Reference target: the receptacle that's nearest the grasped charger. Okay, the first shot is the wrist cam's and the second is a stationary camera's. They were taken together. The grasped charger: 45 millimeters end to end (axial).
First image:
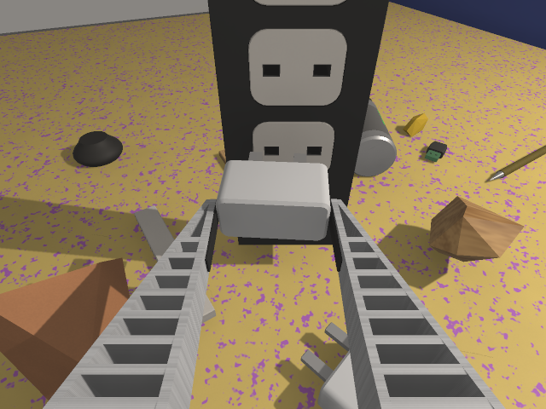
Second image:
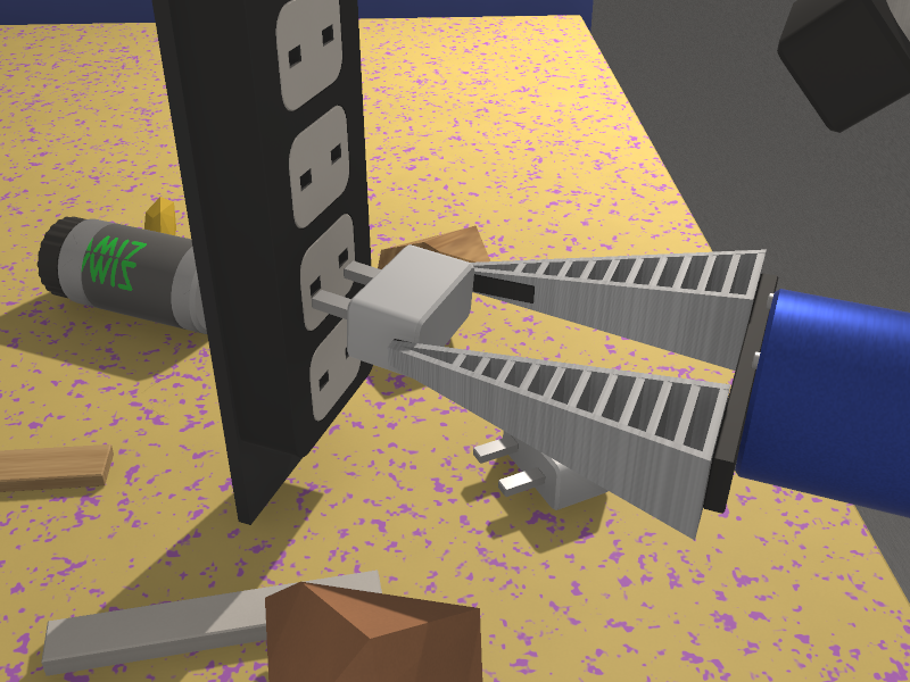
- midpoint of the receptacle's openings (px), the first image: (292, 151)
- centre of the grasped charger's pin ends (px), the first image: (278, 155)
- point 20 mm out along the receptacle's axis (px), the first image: (294, 174)
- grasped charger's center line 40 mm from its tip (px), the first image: (273, 214)
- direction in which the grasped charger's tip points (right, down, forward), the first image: [0.06, -0.72, 0.69]
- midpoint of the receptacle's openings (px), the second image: (329, 271)
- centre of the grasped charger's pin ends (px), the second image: (331, 283)
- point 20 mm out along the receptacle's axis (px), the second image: (380, 282)
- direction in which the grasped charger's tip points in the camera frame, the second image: [-0.91, -0.30, 0.30]
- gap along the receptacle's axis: 4.8 mm
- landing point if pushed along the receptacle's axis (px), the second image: (319, 280)
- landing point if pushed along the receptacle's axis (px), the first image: (278, 150)
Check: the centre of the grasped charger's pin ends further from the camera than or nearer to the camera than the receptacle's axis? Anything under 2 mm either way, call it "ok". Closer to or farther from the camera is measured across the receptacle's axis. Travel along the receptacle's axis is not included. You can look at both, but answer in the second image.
nearer
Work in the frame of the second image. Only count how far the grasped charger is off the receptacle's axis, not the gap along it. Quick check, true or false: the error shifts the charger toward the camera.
True
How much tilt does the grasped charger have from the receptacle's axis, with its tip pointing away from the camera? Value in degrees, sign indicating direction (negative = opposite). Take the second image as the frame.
1
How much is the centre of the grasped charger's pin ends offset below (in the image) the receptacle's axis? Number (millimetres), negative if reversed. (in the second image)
3.9
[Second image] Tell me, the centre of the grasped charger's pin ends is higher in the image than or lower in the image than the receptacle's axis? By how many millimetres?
lower, 3.9 mm
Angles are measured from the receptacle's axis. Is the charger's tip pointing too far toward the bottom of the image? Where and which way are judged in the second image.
No
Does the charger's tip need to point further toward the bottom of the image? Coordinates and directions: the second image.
Yes
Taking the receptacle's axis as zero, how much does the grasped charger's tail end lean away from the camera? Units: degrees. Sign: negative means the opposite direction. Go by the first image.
4
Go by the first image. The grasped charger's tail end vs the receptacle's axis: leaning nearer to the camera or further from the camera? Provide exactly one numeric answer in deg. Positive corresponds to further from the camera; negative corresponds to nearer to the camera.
4
